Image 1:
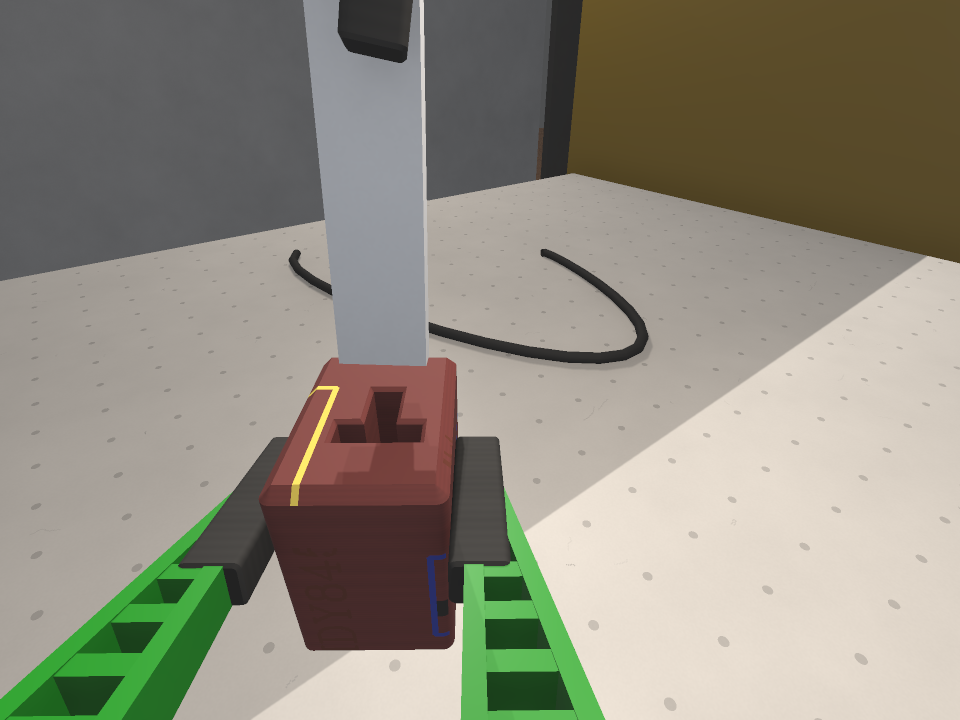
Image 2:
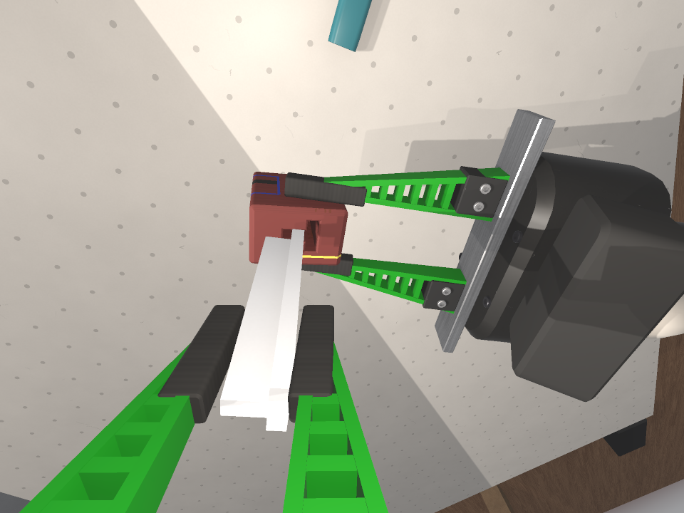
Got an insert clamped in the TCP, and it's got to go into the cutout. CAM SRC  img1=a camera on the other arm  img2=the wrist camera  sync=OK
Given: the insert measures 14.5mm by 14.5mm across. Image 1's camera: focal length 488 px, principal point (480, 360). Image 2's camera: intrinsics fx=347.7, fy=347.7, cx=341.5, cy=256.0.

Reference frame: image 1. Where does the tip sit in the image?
(390, 347)
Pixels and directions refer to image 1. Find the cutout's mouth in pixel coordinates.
(382, 412)
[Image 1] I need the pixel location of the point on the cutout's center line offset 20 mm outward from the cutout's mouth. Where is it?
(369, 309)
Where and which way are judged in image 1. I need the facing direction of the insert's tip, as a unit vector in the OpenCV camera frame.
[-0.03, 0.91, 0.41]
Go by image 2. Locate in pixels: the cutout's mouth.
(300, 236)
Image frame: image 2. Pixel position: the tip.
(284, 244)
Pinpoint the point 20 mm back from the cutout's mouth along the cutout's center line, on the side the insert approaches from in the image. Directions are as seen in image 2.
(304, 263)
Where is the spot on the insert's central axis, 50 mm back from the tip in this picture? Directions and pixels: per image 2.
(268, 333)
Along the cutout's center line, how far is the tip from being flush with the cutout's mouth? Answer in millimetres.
9 mm
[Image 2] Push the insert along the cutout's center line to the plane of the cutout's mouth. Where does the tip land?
(283, 233)
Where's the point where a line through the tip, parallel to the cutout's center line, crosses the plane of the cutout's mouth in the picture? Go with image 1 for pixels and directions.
(394, 389)
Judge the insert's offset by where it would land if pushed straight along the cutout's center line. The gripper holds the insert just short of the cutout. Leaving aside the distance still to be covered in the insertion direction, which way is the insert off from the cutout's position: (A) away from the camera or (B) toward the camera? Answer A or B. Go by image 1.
A
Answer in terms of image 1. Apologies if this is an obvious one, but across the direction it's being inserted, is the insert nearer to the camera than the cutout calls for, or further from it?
further
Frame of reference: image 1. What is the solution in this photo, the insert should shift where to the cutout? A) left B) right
A
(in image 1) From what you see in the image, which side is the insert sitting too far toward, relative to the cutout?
The right
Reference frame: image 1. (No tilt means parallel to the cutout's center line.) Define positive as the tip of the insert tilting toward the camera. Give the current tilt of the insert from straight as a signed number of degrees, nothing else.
6
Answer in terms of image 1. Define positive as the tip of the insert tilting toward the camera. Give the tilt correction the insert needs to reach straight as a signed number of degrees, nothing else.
-6
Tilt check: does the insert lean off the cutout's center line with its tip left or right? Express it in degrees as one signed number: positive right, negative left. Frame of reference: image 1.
-3
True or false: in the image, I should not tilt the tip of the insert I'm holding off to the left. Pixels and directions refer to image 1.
True
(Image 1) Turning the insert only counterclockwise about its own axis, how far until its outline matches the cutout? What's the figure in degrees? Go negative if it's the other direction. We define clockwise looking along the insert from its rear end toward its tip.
+1
